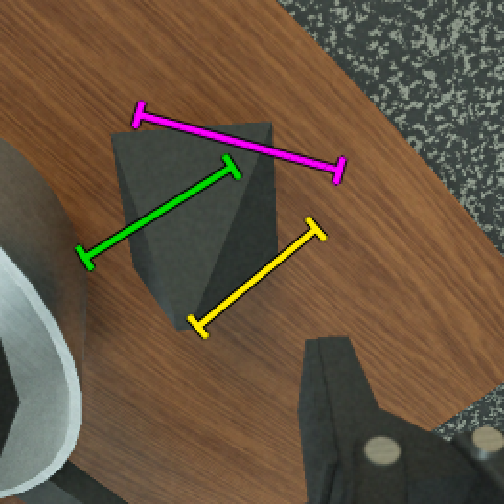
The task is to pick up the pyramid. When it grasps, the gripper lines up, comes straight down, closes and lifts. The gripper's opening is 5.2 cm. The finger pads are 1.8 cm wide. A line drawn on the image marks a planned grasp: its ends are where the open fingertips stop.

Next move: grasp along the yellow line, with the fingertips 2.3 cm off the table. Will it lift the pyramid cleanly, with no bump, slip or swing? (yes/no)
no
